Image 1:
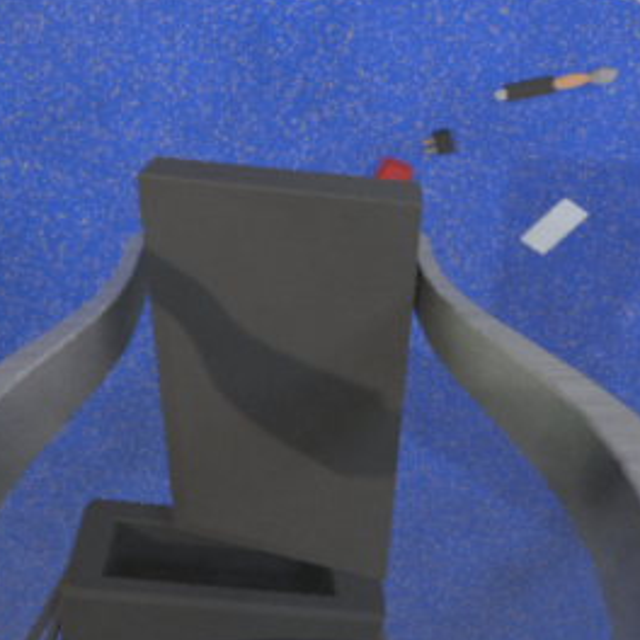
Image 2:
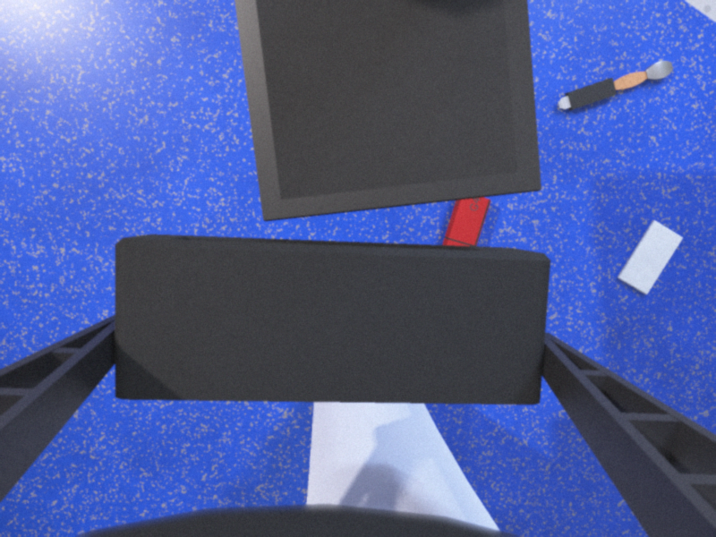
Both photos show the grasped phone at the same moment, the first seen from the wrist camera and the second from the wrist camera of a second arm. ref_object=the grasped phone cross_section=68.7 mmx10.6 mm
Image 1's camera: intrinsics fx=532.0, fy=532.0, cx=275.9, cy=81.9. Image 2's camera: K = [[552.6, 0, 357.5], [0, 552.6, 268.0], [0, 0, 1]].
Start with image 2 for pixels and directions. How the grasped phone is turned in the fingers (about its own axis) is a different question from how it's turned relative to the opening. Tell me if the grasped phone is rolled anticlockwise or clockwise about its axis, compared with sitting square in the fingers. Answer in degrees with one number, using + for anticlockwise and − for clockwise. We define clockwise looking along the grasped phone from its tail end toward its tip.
-12.4
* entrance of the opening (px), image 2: (329, 243)
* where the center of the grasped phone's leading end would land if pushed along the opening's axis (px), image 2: (396, 245)

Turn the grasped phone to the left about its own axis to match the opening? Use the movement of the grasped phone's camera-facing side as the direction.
no

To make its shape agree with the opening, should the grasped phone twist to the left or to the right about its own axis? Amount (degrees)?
right, 12.4°

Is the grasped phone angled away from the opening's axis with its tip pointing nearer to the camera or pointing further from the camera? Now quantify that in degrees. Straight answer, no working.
further, 0.9°
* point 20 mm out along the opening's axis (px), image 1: (230, 515)
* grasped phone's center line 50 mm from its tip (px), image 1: (278, 425)
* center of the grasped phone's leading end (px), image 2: (398, 206)
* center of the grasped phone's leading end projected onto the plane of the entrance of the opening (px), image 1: (275, 555)
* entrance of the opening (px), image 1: (223, 556)
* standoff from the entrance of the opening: 10 mm
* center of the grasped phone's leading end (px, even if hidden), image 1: (279, 536)

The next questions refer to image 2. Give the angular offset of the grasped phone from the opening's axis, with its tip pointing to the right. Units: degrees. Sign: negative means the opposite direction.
8.7

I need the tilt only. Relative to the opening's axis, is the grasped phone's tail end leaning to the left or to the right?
left
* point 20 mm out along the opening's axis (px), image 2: (332, 162)
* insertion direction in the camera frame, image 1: [-0.14, 0.93, 0.33]

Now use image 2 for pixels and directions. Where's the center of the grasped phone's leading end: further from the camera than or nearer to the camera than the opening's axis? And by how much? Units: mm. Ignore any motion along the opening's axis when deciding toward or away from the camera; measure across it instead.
further, 3 mm

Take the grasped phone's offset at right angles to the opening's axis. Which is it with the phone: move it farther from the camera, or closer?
Move it closer to the camera, 3 mm.

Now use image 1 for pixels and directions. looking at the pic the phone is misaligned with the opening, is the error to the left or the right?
to the right

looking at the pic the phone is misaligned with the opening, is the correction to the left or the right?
to the left
